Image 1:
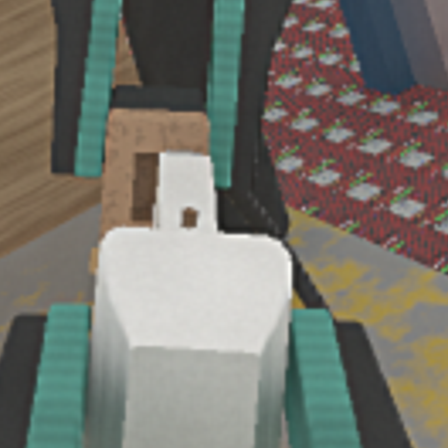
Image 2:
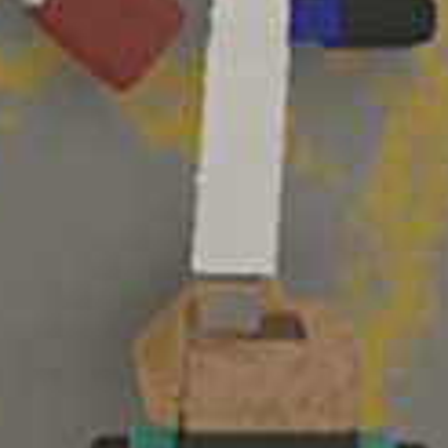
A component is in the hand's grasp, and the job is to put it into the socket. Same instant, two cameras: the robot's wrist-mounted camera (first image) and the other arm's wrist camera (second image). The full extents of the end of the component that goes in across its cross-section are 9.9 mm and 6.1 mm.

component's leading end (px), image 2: (228, 319)
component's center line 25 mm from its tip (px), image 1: (183, 236)
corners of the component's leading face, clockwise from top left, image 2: (201, 307), (254, 308), (257, 332), (201, 331)
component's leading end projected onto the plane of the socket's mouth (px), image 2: (228, 328)
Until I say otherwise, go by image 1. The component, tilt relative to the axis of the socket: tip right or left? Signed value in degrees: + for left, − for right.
-1
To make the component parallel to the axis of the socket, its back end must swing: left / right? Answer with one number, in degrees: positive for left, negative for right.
-1
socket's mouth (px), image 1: (154, 187)
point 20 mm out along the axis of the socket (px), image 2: (278, 130)
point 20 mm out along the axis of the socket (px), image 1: (154, 231)
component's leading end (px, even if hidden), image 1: (181, 180)
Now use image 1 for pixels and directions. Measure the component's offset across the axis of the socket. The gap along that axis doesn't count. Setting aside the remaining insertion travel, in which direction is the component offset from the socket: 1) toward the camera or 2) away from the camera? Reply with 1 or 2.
1
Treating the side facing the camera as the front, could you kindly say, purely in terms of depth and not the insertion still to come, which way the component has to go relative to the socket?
Toward the back
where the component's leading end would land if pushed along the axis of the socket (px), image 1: (181, 178)
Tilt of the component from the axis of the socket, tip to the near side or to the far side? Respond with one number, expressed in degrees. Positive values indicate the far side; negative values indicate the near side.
0
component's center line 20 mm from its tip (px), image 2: (241, 123)
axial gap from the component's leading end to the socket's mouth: 0.9 mm
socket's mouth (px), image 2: (268, 324)
